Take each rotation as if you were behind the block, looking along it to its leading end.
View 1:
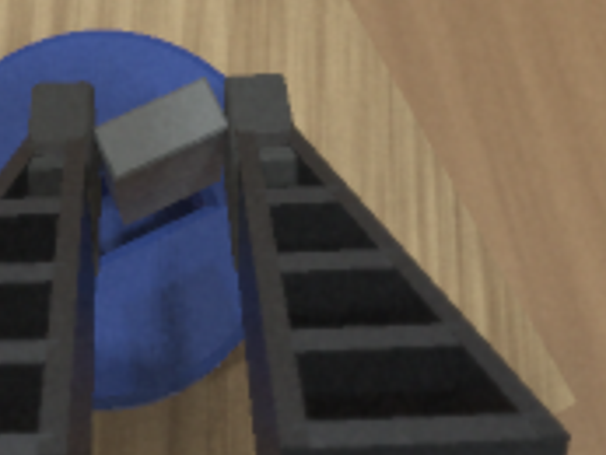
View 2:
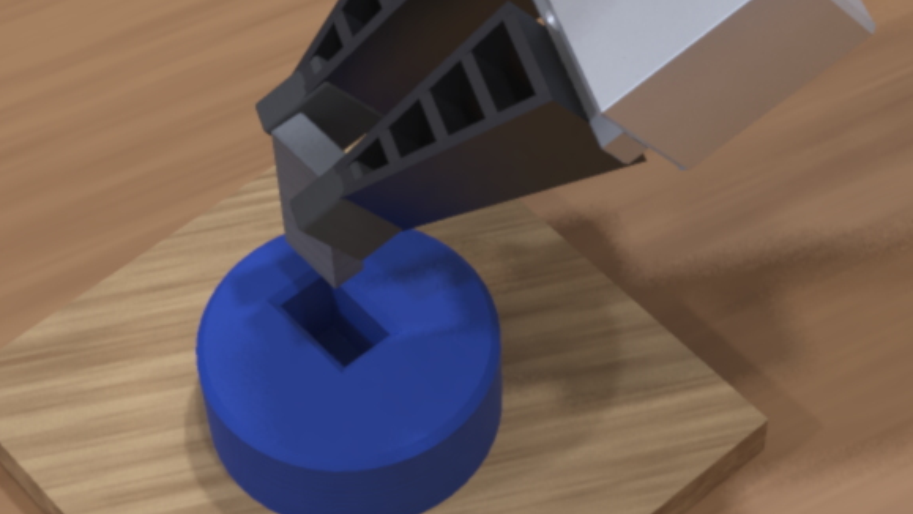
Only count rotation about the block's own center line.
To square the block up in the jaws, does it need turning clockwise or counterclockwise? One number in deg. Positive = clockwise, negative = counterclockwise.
23
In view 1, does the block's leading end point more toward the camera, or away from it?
away
